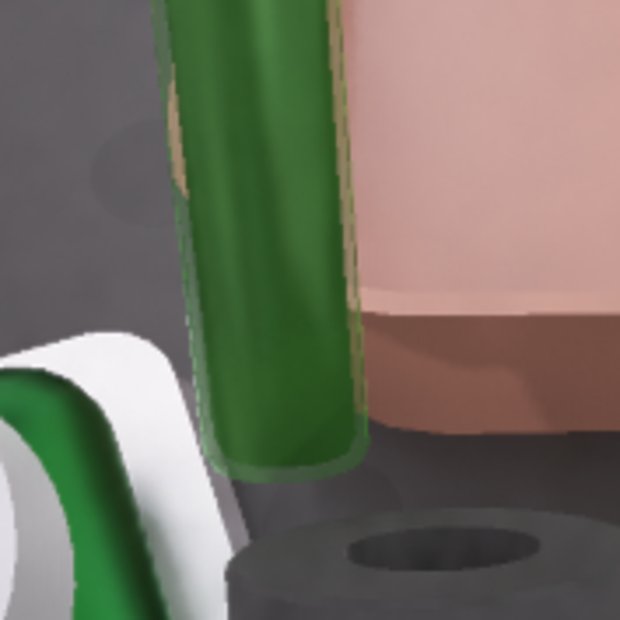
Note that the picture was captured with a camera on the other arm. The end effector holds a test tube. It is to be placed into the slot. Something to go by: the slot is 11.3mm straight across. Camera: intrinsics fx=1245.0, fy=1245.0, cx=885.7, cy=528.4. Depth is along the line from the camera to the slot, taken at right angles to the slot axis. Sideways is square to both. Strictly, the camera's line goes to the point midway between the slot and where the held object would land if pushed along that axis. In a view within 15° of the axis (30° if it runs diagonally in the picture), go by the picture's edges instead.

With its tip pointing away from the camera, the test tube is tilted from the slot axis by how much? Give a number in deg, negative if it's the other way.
10
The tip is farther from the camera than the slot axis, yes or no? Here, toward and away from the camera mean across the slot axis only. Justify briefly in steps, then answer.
Tip at [289, 460], slot at [444, 547]
Gap along the axis ≈ 3.8 mm
Pushed straight in, it lands at [293, 517]
Its miss has a component of 37.3 px farther from the camera
Scale that way ≈ 3.53 px/mm
Offset = 37.3 / 3.53 = 10.6 mm
=> Yes
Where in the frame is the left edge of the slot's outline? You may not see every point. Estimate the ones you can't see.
[342, 553]
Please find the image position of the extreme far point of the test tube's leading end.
[291, 438]
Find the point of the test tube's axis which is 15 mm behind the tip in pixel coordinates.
[268, 223]
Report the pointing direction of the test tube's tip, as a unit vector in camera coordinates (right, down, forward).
[-0.09, 0.92, 0.37]
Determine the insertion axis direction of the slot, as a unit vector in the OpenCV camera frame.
[-0.04, 0.97, 0.22]
